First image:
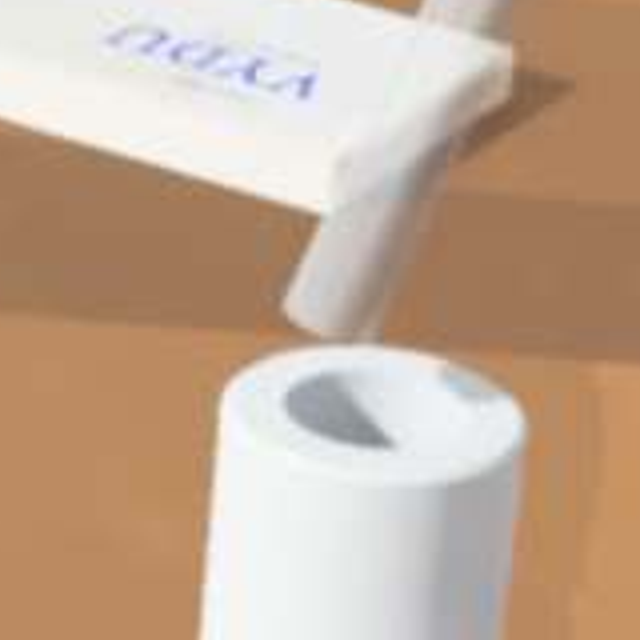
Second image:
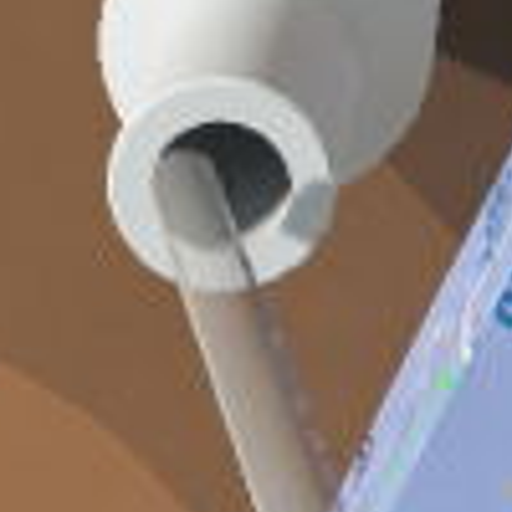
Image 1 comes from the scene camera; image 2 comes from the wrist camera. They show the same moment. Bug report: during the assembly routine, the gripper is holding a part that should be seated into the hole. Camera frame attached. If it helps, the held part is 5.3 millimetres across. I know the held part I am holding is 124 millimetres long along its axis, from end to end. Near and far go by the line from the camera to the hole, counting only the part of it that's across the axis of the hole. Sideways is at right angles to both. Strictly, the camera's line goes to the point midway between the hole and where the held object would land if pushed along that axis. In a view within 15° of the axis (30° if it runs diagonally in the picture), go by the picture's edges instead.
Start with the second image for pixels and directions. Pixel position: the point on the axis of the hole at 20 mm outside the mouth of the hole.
[192, 280]

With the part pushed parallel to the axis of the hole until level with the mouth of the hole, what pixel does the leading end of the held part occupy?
[189, 158]

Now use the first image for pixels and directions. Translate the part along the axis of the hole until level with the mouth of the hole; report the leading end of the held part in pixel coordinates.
[317, 408]

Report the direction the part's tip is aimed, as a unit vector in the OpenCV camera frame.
[-0.41, 0.84, 0.35]

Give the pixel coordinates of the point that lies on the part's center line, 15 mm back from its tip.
[434, 94]

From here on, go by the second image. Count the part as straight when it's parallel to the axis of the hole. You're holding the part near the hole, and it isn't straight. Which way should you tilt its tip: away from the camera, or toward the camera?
away

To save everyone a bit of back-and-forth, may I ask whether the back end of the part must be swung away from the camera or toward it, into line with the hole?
Toward

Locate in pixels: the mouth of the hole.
[221, 188]

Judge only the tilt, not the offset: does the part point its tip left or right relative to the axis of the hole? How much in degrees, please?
19° left

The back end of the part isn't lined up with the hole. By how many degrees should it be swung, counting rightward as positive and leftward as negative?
-19°

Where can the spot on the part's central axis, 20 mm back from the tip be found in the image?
[232, 322]

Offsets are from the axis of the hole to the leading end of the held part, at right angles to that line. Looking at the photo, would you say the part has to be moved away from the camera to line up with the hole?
Yes

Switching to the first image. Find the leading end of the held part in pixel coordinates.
[325, 324]

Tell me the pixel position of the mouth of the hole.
[375, 409]

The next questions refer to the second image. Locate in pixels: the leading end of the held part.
[181, 180]
